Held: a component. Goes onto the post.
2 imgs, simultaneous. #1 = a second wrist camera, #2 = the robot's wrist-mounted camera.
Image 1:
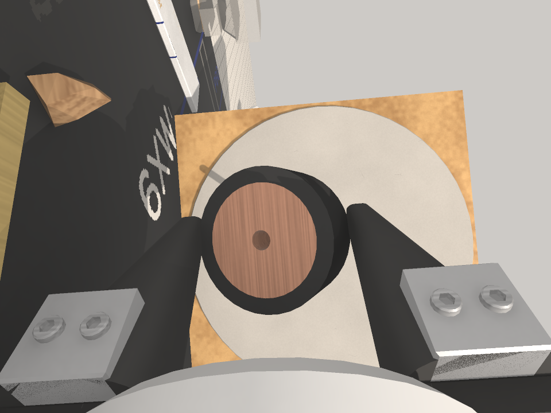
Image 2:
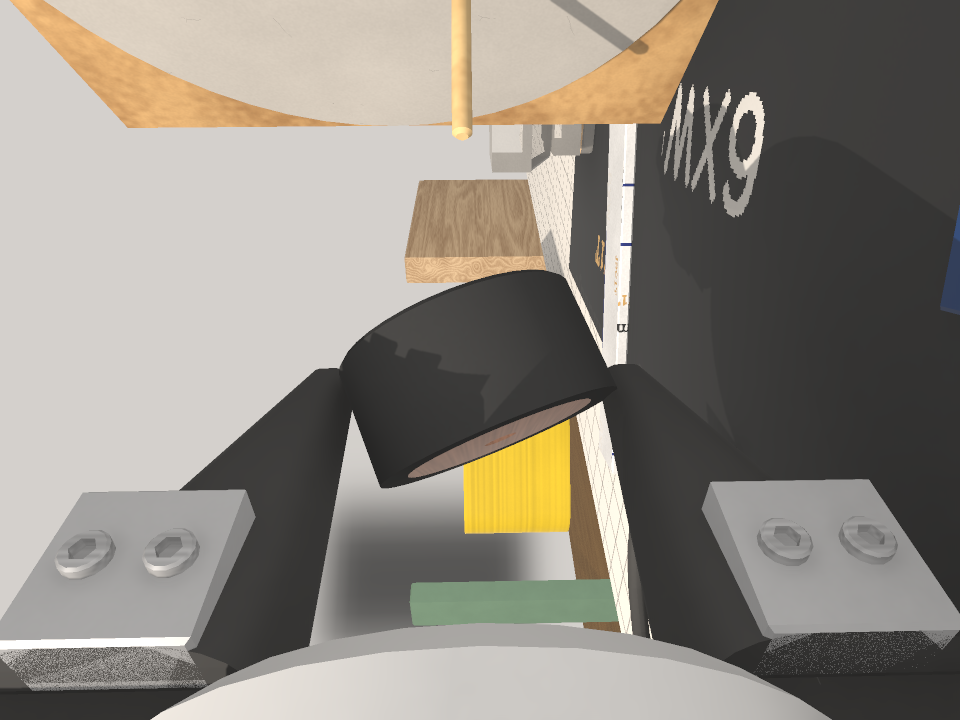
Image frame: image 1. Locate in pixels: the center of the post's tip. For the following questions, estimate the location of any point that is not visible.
[285, 227]
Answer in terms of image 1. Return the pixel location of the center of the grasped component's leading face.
[288, 234]
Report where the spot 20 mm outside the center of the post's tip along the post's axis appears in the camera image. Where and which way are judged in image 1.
[284, 229]
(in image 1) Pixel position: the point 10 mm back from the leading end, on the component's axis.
[275, 237]
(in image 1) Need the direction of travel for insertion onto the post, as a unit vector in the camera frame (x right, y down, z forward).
[0.04, 0.03, 1.00]
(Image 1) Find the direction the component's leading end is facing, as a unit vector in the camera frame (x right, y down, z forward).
[0.40, -0.01, 0.92]
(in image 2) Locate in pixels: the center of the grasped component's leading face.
[454, 330]
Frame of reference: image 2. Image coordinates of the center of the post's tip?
[462, 136]
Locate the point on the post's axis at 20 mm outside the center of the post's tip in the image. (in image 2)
[463, 240]
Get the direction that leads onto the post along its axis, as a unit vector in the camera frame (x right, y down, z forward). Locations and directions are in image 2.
[-0.02, -0.97, 0.23]
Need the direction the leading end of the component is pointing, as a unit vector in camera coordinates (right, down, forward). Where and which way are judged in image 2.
[-0.38, -0.90, 0.22]
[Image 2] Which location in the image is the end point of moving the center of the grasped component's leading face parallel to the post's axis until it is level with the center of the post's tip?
[453, 133]
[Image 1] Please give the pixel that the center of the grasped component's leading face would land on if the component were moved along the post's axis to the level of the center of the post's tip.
[289, 229]
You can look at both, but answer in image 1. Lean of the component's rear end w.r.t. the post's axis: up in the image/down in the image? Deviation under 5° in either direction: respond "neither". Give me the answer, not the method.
neither
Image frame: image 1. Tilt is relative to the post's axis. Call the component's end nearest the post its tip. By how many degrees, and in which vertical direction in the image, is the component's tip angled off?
2° up
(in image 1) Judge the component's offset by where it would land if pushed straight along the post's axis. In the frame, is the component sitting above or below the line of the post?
Below
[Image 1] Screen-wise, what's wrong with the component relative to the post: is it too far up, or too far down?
It's too far down on the screen.
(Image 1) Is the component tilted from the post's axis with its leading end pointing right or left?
right
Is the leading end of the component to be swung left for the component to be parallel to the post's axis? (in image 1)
yes
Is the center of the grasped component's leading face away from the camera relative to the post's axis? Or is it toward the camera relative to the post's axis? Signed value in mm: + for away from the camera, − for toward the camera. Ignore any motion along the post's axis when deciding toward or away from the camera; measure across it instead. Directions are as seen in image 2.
-1
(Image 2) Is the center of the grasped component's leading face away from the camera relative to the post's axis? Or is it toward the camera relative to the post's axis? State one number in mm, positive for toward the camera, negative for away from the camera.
1
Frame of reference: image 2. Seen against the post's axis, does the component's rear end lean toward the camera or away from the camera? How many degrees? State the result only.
toward, 1°
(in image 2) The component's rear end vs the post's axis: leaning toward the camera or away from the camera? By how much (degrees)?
toward, 1°
